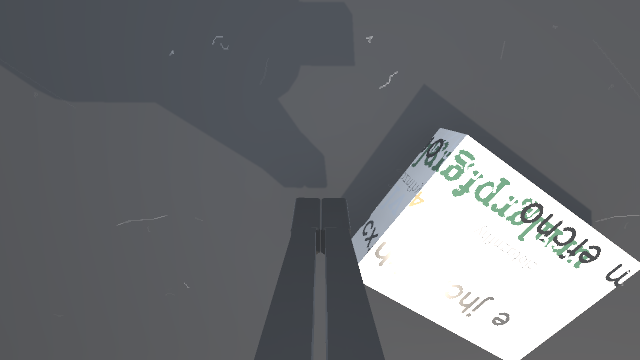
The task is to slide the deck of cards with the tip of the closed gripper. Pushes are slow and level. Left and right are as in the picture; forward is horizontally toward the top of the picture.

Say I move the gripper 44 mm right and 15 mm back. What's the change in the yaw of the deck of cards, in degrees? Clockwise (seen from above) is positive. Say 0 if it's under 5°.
0

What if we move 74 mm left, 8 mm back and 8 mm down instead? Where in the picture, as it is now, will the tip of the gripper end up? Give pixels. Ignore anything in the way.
(150, 217)

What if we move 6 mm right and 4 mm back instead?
(336, 220)

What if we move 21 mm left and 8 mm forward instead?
(266, 192)
